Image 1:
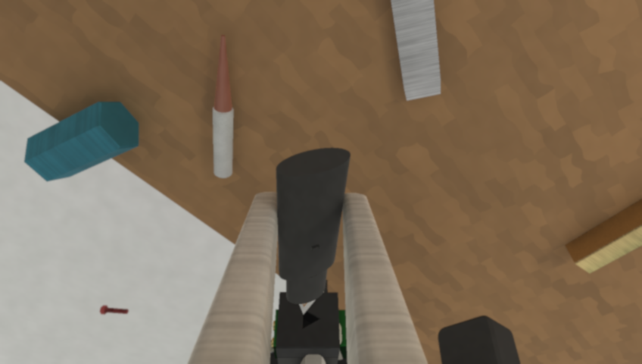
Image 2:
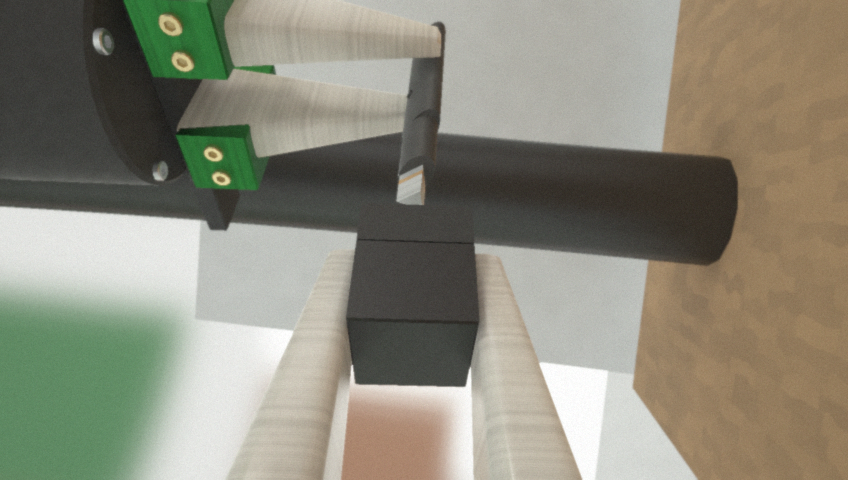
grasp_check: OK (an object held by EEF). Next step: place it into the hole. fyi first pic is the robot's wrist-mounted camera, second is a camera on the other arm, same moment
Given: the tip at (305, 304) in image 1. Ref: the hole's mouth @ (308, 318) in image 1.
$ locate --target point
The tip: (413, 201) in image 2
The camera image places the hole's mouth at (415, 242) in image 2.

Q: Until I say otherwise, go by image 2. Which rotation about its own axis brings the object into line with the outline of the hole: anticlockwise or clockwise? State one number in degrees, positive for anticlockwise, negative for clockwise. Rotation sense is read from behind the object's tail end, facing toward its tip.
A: -23
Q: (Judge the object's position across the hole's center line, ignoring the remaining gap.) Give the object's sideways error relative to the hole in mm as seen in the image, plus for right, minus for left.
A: -0.7 mm
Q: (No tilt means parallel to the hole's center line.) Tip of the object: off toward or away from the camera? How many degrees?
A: Away, 2°
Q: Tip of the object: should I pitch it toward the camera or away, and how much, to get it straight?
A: Toward, 2°
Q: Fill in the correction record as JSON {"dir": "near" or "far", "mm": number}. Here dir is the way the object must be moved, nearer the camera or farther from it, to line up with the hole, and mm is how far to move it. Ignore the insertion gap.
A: {"dir": "near", "mm": 1.1}
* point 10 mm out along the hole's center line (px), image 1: (308, 304)
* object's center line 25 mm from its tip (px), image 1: (308, 258)
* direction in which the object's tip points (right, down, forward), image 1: [-0.07, 0.69, 0.72]
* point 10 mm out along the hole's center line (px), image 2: (416, 204)
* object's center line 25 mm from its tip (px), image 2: (421, 124)
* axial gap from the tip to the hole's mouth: 12.0 mm
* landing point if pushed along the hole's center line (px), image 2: (411, 245)
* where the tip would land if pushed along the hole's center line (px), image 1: (305, 320)
